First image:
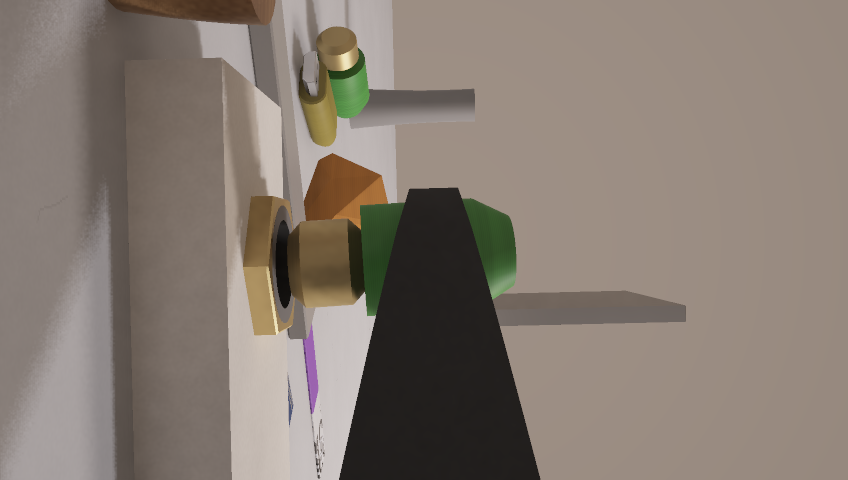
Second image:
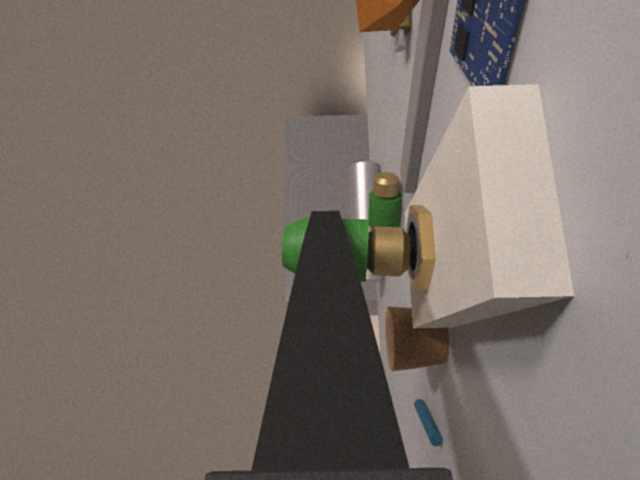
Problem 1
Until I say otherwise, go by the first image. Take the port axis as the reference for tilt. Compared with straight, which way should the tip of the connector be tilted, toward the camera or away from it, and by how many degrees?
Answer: Away from the camera, 5°
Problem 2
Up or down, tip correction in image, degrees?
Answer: Up 2°
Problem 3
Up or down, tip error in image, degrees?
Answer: Down 2°
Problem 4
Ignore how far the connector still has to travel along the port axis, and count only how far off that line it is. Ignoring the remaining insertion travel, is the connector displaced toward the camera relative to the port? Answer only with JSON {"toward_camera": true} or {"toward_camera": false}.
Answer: {"toward_camera": true}
